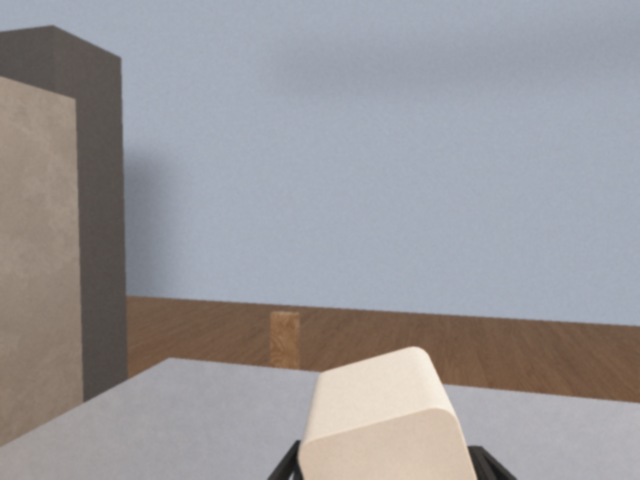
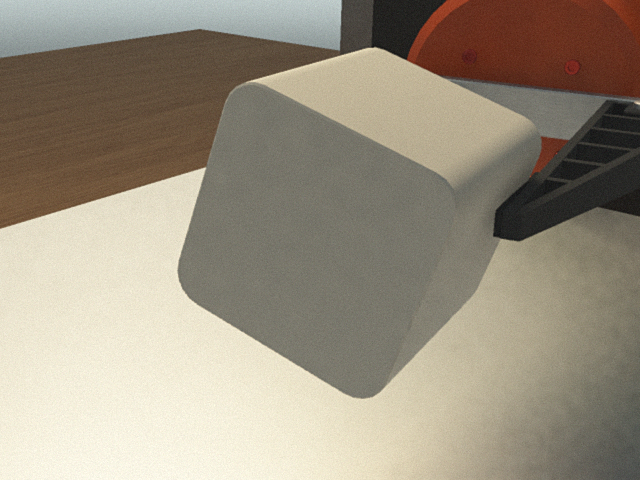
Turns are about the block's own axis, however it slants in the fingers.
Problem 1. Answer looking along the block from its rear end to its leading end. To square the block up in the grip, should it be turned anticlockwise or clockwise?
Clockwise

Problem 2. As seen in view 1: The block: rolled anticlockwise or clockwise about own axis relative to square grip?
Anticlockwise

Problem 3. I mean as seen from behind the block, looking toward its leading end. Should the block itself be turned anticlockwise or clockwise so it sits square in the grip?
Clockwise
